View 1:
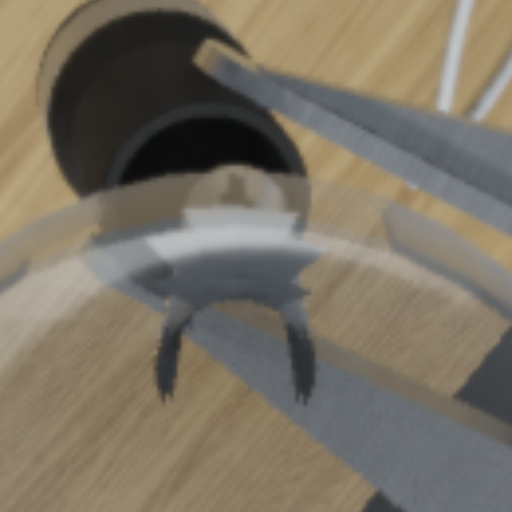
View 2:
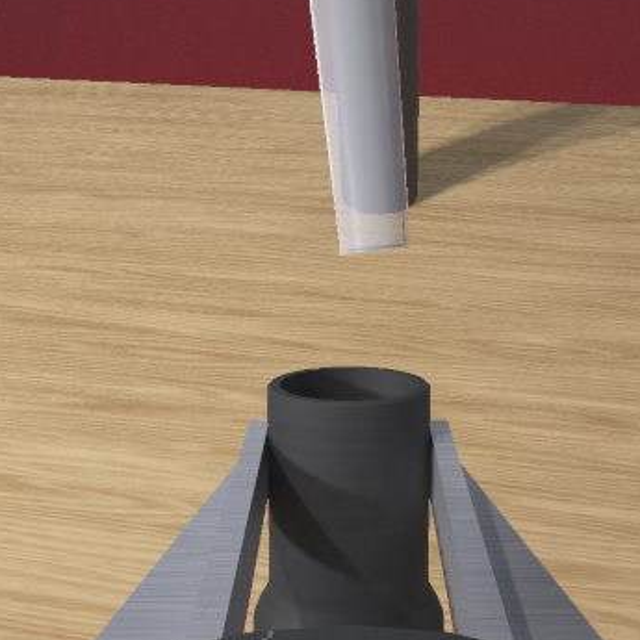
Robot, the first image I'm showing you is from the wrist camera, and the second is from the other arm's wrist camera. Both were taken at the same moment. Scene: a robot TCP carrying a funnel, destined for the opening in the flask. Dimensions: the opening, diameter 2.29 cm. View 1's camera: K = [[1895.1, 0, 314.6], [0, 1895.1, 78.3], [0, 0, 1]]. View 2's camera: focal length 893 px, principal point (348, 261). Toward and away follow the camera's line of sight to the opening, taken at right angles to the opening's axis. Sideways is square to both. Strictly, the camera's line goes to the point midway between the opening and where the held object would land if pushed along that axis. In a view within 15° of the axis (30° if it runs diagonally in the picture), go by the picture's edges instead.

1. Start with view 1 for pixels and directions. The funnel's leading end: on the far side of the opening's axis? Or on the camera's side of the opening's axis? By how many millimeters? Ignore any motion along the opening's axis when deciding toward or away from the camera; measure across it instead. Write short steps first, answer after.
View 1: leading end at (235, 214), opening at (206, 204)
View 2: leading end at (375, 252), opening at (348, 383)
Let g be the gap along the axis, d the offset away from view 1's camera, and s the offset to the right in view 1
s ≈ 2.4 mm
In view 1 it looks 2.7 mm out along the axis: 0.34 g + 0.94 d - 0.01 s = 2.7
In view 2 it looks 21.5 mm out along the axis: 0.97 g - 0.2 d - 0.12 s = 21.5
Solving: g = 21.5 mm, d = -4.9 mm
Answer: camera's side, 4.9 mm

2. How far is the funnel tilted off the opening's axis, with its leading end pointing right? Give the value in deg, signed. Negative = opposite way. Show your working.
Leading end at (235, 214)
50 mm back along its center line: (235, 387)
If it were straight, that would be at (336, 384)
The difference has a component of 89.4 px left
At about 11.44 px/mm, that's 89.4 / 11.44 = 7.8 mm
Its rear end leans asin(7.8 / 50) = 9° that way, so its leading end points right
Answer: 9

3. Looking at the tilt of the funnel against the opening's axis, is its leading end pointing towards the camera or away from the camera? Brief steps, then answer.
Leading end at (235, 214)
50 mm back along its center line: (235, 387)
If it were straight, that would be at (336, 384)
The difference has a component of 44.5 px towards the camera
At about 10.37 px/mm, that's 44.5 / 10.37 = 4.3 mm
Its rear end leans asin(4.3 / 50) = 5° that way, so its leading end points away from the camera
Answer: away
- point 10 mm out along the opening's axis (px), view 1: (219, 228)
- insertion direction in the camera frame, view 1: [-0.22, -0.23, 0.95]
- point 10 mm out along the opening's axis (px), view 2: (348, 323)
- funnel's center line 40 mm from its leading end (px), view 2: (353, 16)
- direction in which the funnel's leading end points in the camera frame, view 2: [0.09, 0.99, -0.06]
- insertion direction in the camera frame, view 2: [0.00, 1.00, 0.10]
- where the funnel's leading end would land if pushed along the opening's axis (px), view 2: (375, 379)
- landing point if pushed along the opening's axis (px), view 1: (205, 163)

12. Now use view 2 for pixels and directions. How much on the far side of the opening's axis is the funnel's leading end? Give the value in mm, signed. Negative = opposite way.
2.9

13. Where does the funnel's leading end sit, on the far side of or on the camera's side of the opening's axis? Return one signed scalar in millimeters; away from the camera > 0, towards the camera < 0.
2.9
